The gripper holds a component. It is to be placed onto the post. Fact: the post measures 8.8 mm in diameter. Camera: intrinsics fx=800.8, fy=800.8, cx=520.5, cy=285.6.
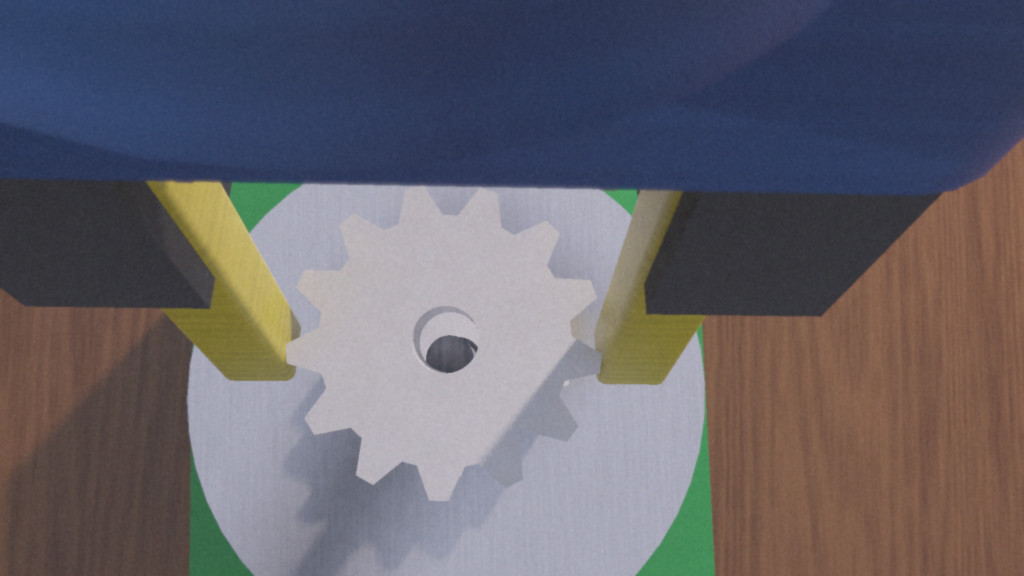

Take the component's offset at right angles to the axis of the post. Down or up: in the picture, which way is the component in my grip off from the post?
up
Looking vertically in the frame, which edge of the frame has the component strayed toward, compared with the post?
The top edge
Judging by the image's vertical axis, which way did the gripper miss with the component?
Up
